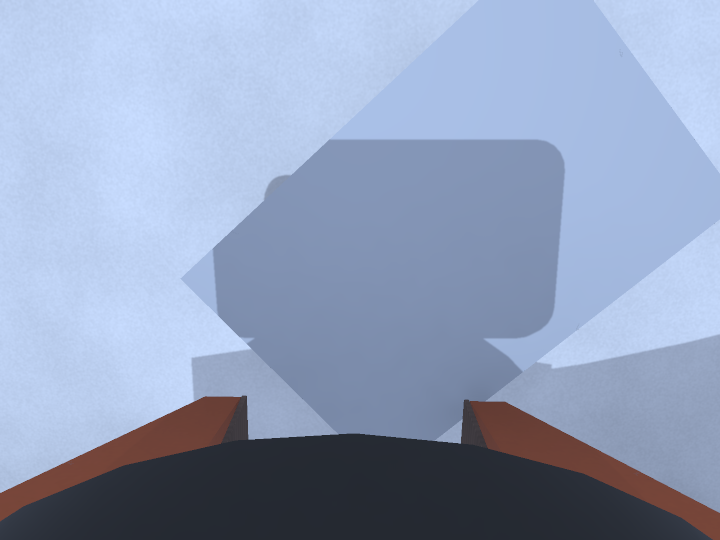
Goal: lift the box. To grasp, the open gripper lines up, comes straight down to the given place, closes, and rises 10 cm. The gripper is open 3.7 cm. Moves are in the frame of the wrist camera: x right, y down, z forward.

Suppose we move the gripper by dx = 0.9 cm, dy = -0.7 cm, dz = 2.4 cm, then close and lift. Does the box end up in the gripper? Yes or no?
No

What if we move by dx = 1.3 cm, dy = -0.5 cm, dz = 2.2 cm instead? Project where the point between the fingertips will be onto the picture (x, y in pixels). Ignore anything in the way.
(415, 370)

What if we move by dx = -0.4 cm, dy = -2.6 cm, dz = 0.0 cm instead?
(331, 272)

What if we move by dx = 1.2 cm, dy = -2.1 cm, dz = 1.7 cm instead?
(416, 299)

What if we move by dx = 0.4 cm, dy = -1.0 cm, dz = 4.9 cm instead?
(371, 335)

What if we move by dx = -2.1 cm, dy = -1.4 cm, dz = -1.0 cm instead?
(223, 347)

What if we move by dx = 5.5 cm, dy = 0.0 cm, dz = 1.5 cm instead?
(632, 402)
